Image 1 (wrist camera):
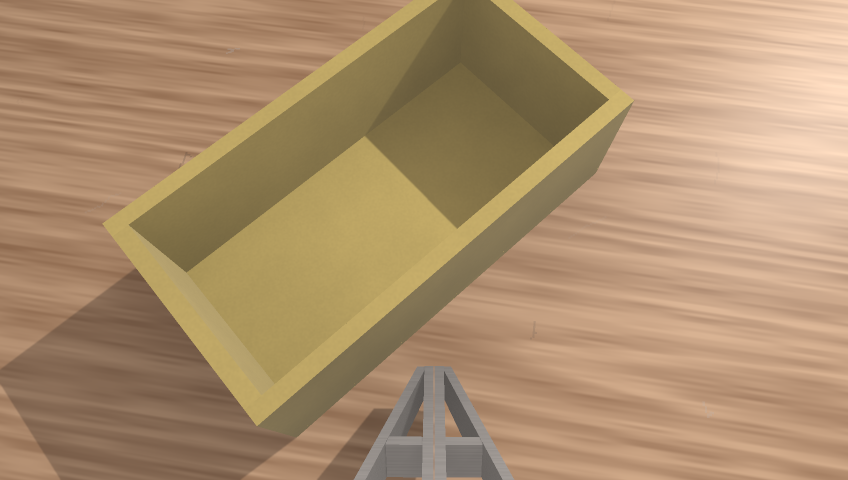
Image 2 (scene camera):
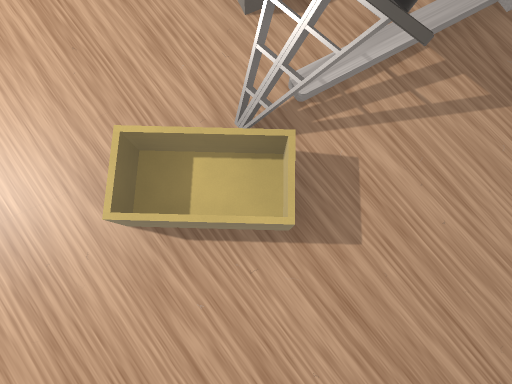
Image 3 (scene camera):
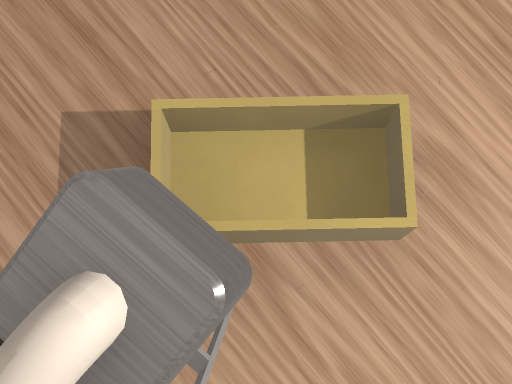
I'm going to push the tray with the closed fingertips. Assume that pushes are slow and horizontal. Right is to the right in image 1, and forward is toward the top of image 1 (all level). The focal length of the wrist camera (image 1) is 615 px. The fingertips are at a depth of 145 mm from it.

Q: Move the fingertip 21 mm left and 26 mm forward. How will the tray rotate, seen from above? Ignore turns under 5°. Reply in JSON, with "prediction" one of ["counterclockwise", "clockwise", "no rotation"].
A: {"prediction": "clockwise"}
